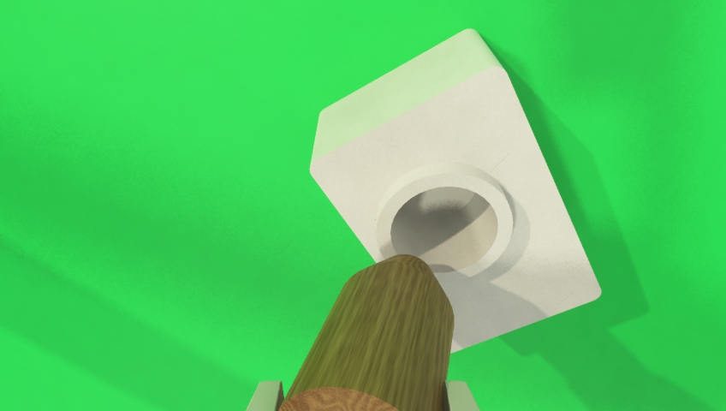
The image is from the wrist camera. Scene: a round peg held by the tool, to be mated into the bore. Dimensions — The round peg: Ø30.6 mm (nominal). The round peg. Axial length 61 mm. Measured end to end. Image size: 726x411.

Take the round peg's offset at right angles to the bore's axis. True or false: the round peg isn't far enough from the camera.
False
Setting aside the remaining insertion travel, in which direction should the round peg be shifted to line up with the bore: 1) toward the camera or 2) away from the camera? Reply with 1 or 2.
1
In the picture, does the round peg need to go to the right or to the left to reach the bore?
It needs to go to the right.
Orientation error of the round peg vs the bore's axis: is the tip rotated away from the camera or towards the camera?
away
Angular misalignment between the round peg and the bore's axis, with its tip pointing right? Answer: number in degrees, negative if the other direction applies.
12
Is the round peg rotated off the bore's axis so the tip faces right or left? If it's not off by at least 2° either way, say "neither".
right
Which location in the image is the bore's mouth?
(443, 232)
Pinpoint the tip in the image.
(406, 278)
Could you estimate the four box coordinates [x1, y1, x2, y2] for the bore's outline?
[390, 187, 497, 272]
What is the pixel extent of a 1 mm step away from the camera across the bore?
2.7
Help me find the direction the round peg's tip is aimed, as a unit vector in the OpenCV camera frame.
[0.25, -0.39, 0.89]
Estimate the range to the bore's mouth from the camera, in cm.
14.8 cm
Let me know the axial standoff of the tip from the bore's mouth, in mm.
7.6 mm
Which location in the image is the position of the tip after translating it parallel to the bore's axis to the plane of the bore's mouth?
(404, 261)
